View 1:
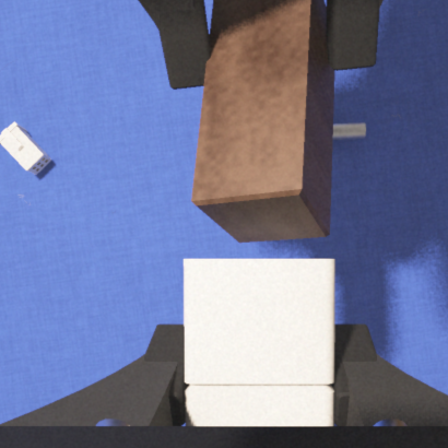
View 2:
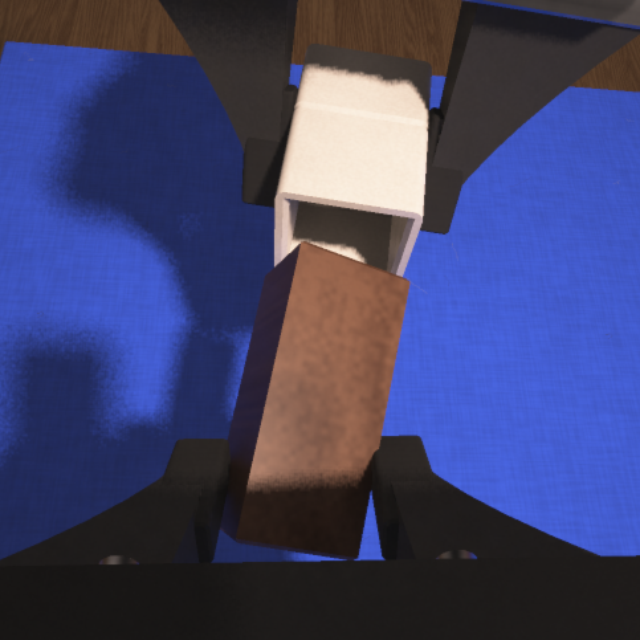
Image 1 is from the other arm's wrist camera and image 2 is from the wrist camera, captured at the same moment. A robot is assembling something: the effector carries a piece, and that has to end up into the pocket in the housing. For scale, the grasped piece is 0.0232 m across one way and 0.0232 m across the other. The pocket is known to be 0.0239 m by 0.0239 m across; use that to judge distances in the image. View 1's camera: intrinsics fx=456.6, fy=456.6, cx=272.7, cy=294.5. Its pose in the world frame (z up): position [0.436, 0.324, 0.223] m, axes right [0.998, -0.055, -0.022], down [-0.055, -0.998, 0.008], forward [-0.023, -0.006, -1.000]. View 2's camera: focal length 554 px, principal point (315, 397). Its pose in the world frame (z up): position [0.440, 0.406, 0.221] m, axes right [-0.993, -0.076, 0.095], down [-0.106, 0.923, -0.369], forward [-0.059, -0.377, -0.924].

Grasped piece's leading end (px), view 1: (264, 222)
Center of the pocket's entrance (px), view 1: (261, 260)
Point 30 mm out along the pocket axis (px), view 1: (261, 123)
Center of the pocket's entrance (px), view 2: (341, 251)
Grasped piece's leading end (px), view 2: (334, 275)
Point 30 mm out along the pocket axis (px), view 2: (324, 373)
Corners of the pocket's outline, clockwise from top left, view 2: (288, 203), (408, 221), (385, 292), (285, 276)
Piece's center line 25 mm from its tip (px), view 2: (309, 392)
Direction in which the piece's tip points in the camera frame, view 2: [0.20, -0.97, 0.14]
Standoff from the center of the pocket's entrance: 8.3 mm
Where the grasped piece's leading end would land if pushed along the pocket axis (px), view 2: (338, 244)
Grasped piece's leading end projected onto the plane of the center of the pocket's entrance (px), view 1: (265, 260)
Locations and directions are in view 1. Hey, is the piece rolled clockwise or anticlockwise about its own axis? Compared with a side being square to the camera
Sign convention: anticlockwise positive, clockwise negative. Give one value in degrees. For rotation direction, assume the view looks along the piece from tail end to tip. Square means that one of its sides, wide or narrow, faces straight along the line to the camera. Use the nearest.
-22
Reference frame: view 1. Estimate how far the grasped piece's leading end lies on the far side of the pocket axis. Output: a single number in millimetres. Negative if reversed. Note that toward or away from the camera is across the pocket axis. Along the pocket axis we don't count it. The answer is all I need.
-2.2
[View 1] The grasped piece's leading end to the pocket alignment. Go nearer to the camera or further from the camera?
Further
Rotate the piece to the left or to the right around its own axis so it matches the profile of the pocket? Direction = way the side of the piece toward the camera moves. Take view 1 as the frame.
Right
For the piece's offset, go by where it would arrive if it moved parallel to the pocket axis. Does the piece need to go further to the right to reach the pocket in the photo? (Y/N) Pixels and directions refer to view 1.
N
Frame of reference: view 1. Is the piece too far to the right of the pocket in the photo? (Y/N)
Y
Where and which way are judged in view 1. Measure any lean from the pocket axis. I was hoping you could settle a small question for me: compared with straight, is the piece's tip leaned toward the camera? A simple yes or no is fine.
Yes
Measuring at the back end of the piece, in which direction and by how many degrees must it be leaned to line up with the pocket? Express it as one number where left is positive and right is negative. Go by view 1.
+4°
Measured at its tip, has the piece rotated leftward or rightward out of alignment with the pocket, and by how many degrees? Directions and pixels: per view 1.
Leftward, 4°
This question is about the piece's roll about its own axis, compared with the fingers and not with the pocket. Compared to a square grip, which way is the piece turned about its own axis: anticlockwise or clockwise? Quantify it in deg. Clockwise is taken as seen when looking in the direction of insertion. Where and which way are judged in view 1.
22° clockwise
